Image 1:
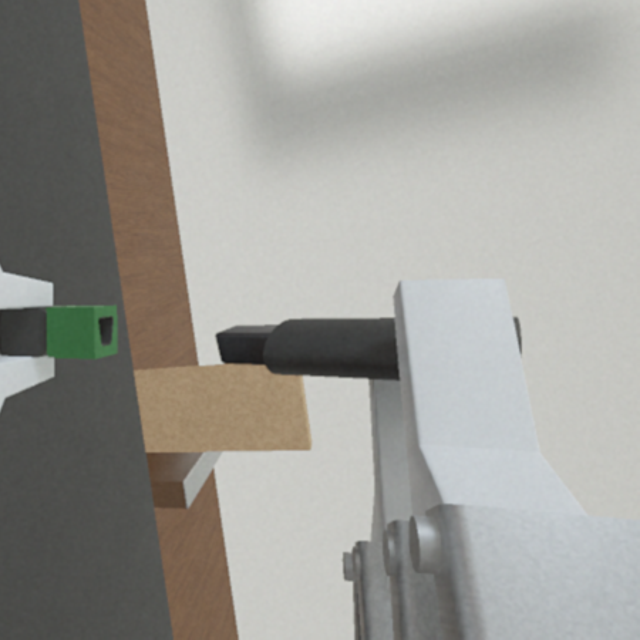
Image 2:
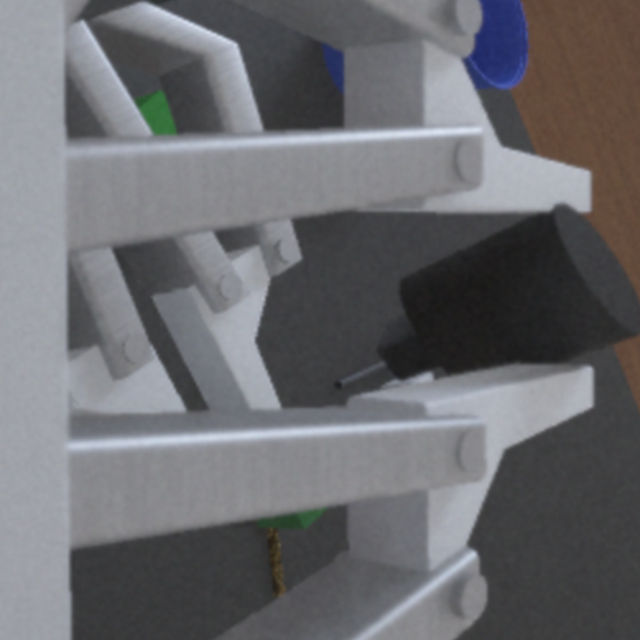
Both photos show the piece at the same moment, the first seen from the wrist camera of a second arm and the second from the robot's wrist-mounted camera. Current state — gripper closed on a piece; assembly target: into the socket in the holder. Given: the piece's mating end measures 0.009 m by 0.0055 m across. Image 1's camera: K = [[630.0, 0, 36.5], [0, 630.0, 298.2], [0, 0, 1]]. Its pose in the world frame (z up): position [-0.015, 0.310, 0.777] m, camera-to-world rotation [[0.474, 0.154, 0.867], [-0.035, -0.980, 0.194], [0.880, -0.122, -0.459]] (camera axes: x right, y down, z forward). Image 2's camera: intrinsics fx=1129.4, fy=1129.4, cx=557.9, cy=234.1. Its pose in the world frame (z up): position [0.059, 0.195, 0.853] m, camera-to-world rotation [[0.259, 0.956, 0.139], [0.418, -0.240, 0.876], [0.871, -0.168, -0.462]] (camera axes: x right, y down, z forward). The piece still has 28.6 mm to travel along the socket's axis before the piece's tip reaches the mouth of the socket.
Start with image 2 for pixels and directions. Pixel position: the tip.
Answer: (396, 355)
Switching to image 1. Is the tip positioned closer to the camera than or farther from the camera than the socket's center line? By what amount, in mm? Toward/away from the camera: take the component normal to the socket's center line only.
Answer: 20.5 mm closer
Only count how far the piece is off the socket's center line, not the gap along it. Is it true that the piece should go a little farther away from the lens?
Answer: Yes
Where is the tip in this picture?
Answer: (227, 344)
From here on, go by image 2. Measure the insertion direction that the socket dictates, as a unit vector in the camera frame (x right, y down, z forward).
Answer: [-0.83, 0.10, 0.54]
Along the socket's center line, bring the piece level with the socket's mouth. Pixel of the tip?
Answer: (257, 363)
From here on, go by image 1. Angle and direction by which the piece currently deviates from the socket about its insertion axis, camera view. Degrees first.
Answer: 6° counterclockwise
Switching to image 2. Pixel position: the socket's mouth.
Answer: (310, 472)
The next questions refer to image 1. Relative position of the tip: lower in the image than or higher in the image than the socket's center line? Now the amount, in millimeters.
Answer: 2.3 mm lower
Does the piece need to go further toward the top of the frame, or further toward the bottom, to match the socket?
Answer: Further toward the top
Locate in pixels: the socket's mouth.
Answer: (106, 331)
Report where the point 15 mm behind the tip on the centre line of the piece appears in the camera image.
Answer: (322, 346)
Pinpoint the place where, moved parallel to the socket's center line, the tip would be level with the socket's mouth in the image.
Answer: (68, 341)
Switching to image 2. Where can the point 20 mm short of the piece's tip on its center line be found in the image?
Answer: (495, 313)
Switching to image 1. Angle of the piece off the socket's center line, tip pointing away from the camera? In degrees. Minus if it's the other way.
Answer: 15
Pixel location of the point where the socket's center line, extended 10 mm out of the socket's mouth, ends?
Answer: (151, 331)
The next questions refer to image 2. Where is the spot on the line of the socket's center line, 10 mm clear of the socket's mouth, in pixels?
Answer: (355, 473)
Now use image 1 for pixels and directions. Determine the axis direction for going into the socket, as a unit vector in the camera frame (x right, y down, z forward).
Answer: [-0.90, 0.01, 0.44]
